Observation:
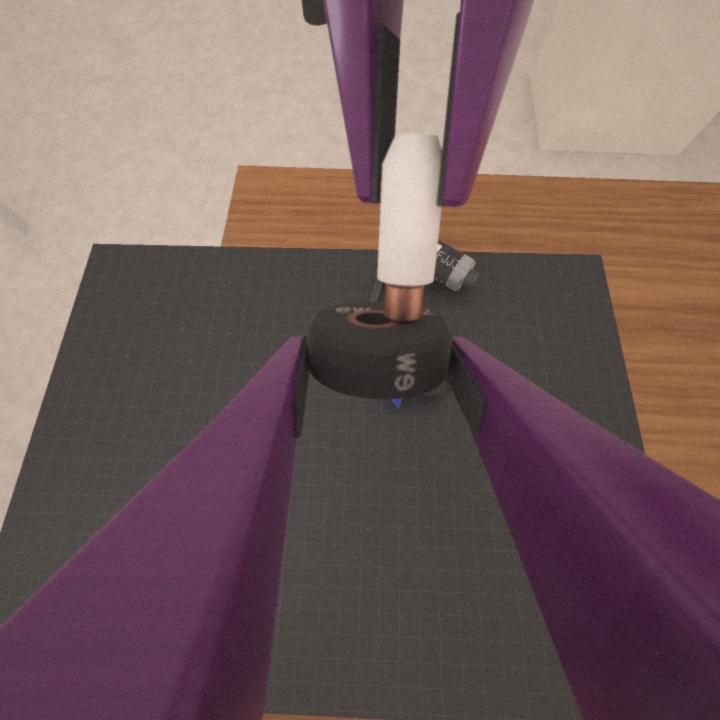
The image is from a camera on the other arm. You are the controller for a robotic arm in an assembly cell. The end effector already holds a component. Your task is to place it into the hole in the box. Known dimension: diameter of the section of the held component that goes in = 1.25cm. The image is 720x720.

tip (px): (402, 319)
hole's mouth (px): (374, 318)
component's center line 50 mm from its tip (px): (415, 151)
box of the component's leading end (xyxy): [389, 315, 414, 324]
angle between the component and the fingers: 0°
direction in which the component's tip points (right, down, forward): [-0.02, 0.90, 0.43]
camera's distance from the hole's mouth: 13.2 cm
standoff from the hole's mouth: 0.3 mm
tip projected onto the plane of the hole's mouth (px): (401, 320)
